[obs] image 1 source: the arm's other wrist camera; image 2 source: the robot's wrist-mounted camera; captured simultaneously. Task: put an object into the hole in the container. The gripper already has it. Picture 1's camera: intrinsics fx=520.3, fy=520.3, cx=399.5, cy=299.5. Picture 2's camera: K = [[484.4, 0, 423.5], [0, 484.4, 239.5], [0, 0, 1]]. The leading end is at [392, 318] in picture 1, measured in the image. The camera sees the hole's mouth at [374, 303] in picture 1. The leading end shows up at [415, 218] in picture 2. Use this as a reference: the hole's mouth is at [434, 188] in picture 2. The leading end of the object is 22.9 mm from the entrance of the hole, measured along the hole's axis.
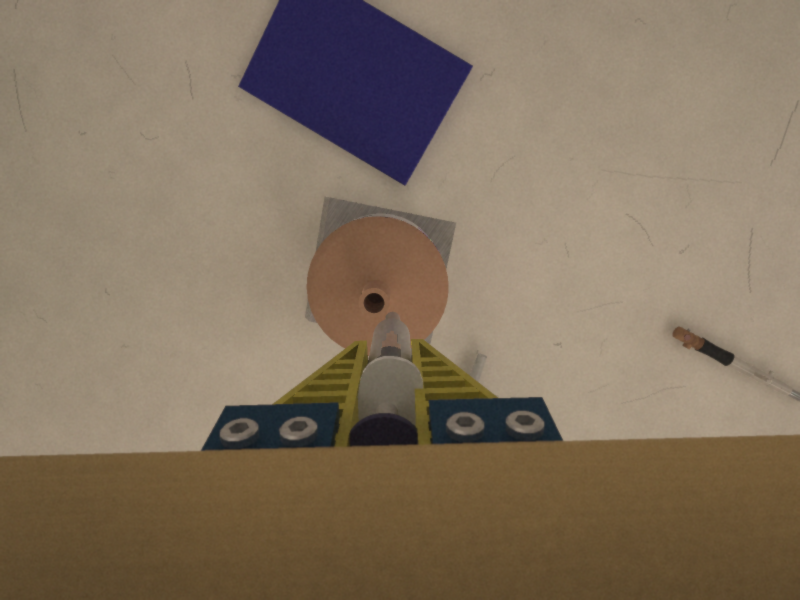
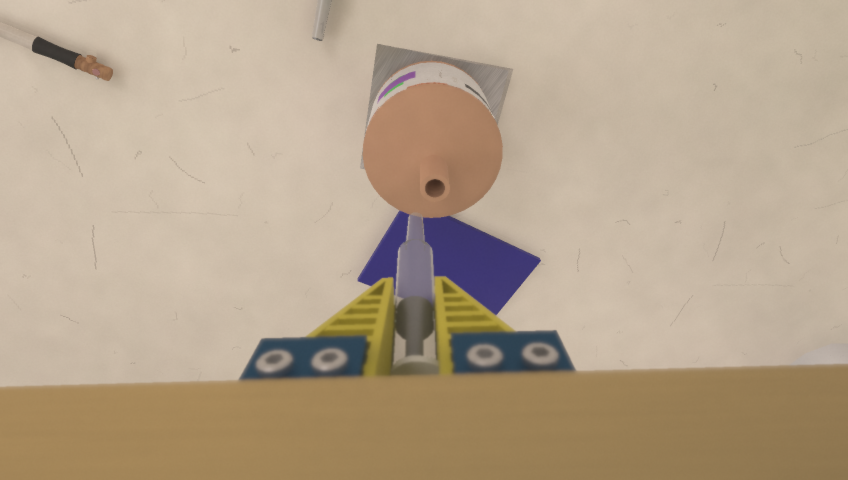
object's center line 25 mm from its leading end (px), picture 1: [391, 340]
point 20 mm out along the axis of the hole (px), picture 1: [370, 315]
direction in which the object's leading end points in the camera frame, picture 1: [0.00, -0.19, 0.98]
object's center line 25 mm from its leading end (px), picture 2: [415, 262]
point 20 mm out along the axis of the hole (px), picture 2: [436, 215]
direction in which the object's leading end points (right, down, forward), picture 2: [-0.01, -0.53, 0.85]
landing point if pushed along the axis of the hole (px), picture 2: [415, 187]
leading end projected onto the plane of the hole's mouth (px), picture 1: [393, 304]

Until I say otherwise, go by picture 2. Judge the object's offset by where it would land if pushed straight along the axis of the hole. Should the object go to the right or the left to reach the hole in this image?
The right

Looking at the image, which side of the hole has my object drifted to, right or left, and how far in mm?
Left, 6.8 mm

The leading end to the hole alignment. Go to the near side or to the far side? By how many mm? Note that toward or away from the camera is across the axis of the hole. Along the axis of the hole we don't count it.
0.5 mm to the far side

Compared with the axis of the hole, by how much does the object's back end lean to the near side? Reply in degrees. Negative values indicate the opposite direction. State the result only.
0
